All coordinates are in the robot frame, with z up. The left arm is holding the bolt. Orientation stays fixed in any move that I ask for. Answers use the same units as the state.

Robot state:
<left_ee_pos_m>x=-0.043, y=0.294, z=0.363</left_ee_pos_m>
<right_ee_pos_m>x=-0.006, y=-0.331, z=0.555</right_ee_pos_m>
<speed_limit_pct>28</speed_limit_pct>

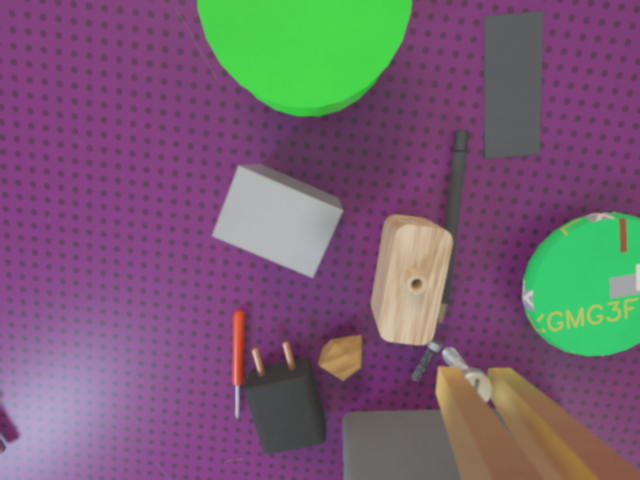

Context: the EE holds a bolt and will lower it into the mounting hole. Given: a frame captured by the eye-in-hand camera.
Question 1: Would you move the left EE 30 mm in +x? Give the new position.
x=-0.013, y=0.294, z=0.363
